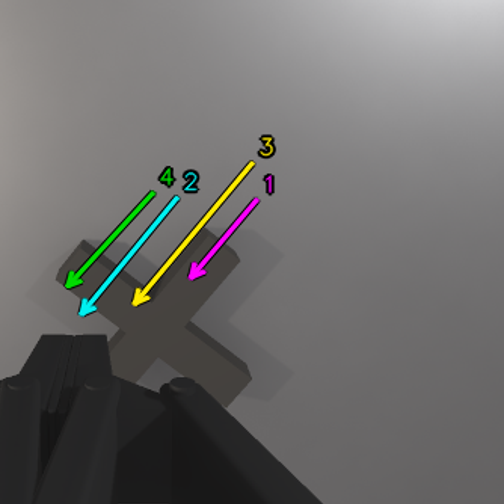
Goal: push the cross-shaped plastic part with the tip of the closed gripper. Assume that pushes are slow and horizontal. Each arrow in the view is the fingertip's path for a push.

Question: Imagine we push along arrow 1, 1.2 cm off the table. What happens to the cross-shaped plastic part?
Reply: It slides along with almost no turn.
